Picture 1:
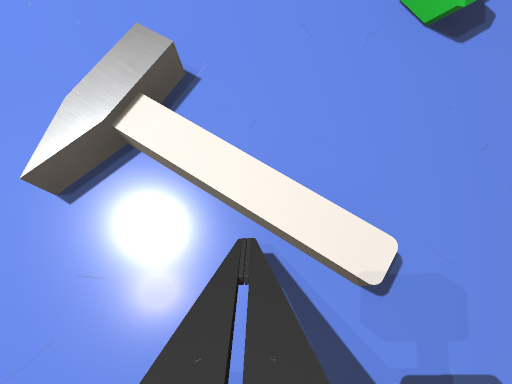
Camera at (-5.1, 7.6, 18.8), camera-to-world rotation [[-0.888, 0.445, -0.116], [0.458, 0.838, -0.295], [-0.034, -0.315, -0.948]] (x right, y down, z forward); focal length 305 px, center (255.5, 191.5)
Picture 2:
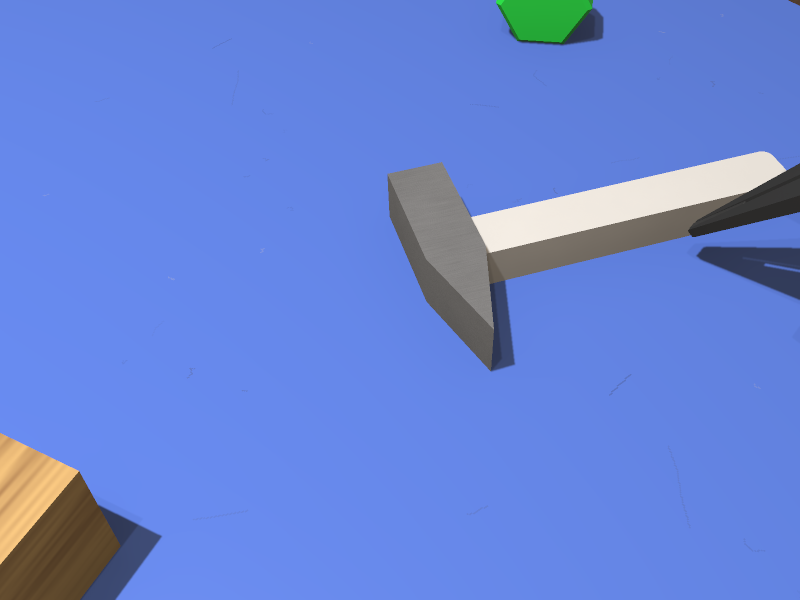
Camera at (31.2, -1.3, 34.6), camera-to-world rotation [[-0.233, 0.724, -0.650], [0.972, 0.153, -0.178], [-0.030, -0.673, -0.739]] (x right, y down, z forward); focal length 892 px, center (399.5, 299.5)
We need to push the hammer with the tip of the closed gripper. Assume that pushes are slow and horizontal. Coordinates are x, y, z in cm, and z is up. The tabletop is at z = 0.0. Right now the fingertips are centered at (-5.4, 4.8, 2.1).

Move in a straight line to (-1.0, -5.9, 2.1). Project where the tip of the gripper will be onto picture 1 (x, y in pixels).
(110, 124)

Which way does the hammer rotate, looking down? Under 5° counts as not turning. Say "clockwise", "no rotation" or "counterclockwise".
no rotation
